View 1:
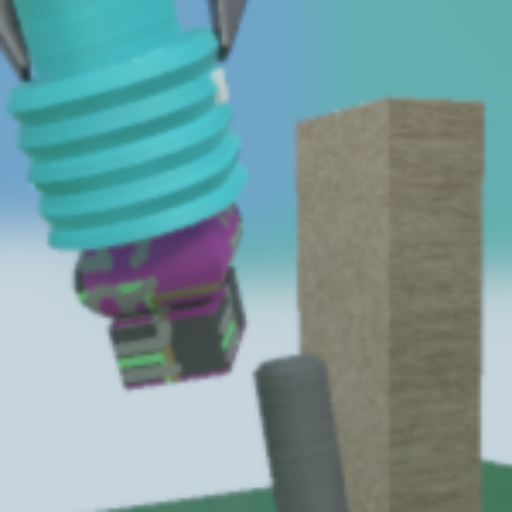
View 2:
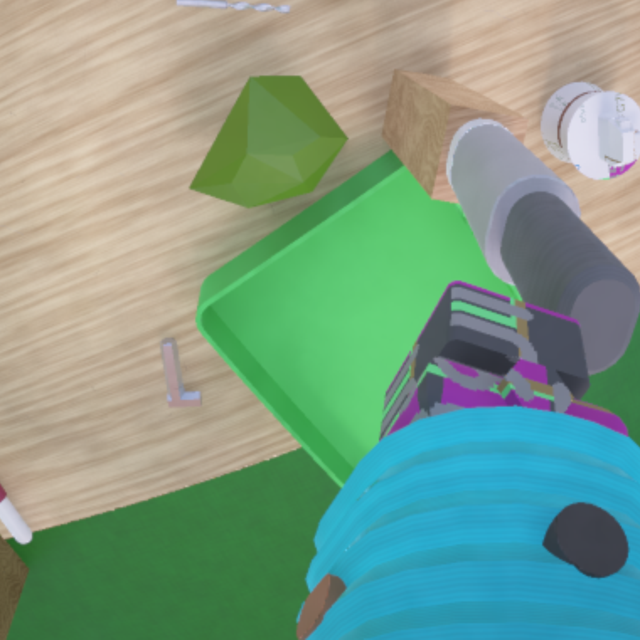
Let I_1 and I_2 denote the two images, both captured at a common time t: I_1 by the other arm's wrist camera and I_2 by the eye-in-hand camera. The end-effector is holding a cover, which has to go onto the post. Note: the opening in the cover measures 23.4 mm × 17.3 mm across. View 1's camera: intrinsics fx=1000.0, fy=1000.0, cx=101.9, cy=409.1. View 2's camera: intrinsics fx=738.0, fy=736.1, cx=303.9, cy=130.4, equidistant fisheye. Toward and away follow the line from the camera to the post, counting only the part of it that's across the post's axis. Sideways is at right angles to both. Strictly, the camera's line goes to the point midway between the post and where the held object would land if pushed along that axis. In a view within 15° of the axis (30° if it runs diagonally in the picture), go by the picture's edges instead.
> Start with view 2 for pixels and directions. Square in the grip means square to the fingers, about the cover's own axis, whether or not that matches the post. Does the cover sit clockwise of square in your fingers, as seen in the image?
Yes
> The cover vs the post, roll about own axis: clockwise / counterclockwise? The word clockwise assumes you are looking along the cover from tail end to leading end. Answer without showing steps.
clockwise
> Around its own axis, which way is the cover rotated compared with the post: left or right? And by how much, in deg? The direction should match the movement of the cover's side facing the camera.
right, 10°
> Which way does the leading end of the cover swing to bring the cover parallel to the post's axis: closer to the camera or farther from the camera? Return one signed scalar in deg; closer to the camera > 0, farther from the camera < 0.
-11
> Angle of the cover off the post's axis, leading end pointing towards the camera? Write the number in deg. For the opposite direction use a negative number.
11
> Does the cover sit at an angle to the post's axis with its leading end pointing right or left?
right
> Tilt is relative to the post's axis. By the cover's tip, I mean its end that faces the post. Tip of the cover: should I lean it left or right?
Left.
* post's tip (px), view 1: [287, 359]
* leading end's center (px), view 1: [188, 355]
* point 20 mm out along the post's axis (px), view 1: [272, 269]
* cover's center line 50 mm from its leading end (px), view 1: [128, 125]
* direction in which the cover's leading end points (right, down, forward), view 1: [0.27, 0.89, 0.38]
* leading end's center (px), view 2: [479, 361]
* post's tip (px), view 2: [598, 326]
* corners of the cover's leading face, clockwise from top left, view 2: [451, 276], [583, 320], [501, 432], [382, 396]
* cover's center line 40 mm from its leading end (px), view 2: [476, 572]
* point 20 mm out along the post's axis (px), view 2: [635, 381]
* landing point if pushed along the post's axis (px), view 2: [475, 348]
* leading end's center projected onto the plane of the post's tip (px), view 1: [192, 378]
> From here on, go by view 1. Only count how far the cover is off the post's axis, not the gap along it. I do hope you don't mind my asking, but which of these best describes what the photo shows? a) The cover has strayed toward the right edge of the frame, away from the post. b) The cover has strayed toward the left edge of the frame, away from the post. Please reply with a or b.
b
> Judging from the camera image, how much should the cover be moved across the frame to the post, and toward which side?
21 mm toward the right
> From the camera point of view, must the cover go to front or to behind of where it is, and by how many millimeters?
To behind, 7 mm
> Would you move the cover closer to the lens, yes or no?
No
